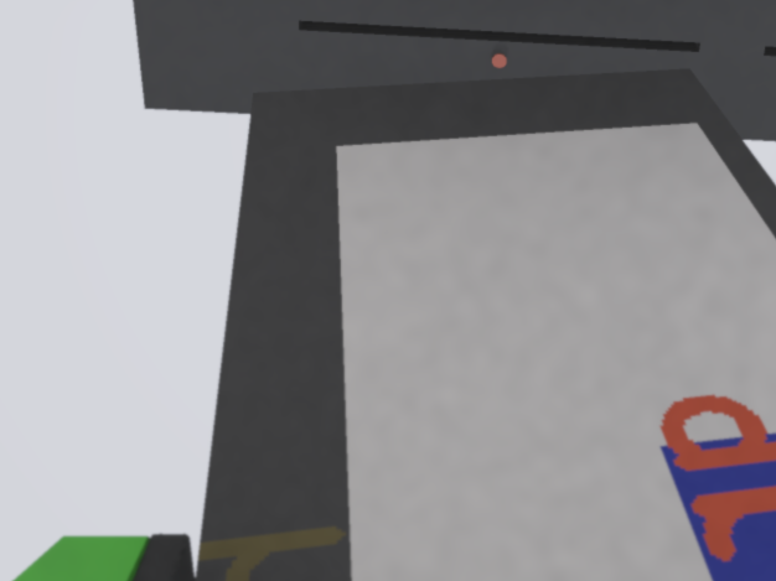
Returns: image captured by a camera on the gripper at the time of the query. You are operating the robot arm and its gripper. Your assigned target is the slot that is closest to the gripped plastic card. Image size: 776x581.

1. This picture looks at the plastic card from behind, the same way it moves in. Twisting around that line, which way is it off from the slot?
Counterclockwise.

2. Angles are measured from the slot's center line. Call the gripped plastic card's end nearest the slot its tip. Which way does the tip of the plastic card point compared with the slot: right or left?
Left

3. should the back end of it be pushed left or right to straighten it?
left

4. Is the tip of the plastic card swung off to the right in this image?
No.

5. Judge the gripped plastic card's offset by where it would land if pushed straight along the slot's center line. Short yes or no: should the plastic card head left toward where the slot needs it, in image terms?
No

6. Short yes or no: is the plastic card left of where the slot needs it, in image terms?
Yes

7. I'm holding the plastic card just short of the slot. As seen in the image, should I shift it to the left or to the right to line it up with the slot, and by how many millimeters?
To the right, 3 mm
